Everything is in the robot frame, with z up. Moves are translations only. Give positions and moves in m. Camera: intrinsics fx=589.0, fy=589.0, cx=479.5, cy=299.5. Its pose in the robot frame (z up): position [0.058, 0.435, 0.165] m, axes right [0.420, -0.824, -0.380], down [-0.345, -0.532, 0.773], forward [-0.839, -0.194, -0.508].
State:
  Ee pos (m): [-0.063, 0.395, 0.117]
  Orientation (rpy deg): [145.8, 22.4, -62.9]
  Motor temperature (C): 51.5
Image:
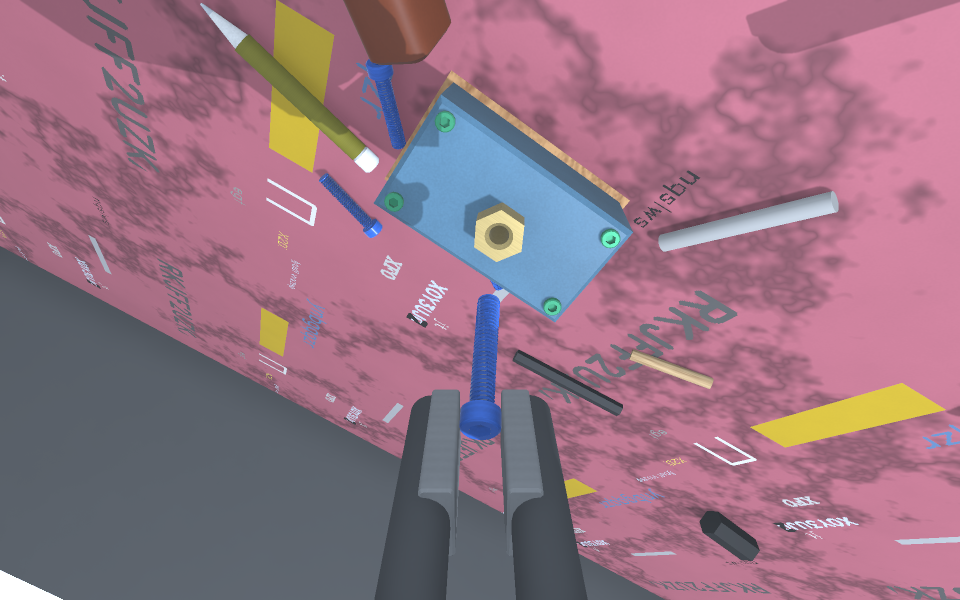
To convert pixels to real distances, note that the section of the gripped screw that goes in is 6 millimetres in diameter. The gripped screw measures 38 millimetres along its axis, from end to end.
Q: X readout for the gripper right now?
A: -0.063
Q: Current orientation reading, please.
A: [145.8, 22.4, -62.9]
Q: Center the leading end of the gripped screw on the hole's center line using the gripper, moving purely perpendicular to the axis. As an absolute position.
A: [-0.060, 0.396, 0.115]
